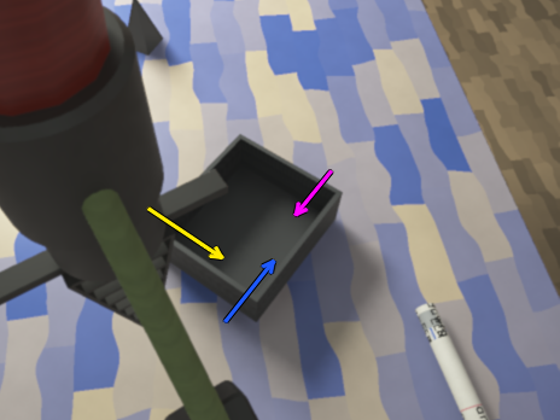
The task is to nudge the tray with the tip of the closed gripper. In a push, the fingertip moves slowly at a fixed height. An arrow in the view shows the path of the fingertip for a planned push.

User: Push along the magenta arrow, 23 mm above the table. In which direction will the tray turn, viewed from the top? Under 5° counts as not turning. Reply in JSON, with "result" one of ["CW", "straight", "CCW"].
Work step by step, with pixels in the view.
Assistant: The push goes from (330, 171) to (296, 214).
In the view, it goes mostly down.
The center of mass is at (247, 226).
The push's line passes right of the center of mass.
Pushing down, right of the center of mass, turns it clockwise.
Answer: {"result": "CW"}
